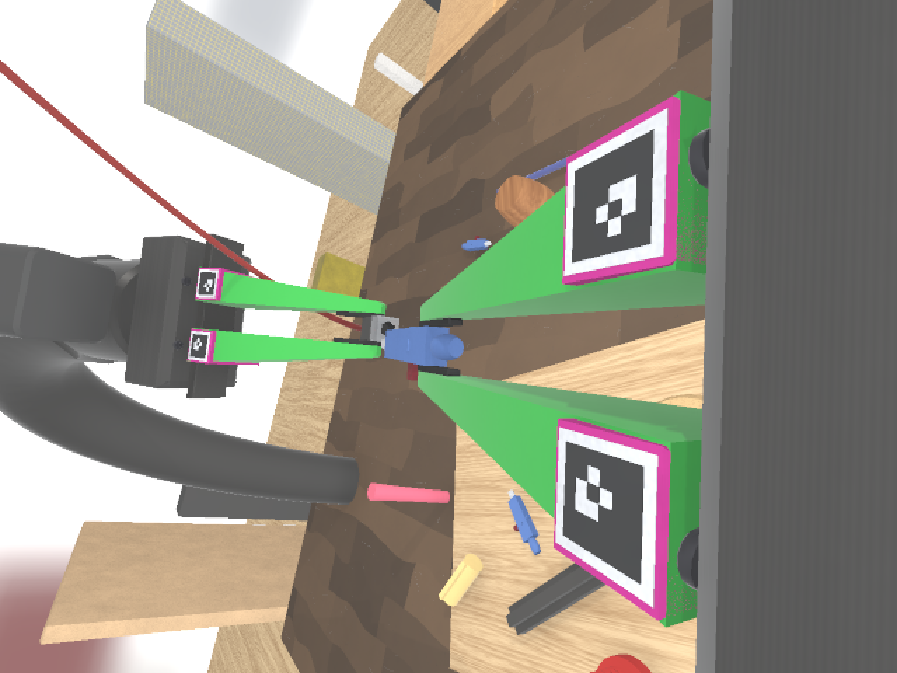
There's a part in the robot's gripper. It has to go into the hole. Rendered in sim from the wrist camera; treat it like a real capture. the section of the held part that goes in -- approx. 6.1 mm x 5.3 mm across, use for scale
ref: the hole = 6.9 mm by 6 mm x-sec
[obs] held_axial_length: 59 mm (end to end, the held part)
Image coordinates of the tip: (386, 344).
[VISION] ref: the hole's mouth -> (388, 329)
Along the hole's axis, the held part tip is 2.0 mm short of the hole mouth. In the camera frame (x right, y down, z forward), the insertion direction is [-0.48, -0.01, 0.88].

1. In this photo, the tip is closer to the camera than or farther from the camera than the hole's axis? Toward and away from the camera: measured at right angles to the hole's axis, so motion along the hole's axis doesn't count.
Closer
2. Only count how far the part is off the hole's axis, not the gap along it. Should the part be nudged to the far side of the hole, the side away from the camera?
Yes
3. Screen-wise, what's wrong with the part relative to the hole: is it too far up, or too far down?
It's too far down on the screen.
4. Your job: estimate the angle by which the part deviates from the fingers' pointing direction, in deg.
4.6°
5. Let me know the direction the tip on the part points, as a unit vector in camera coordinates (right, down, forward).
[-0.48, -0.01, 0.88]
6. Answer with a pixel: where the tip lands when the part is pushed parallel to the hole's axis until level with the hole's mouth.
(385, 344)
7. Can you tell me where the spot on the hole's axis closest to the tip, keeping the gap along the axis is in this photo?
(389, 329)
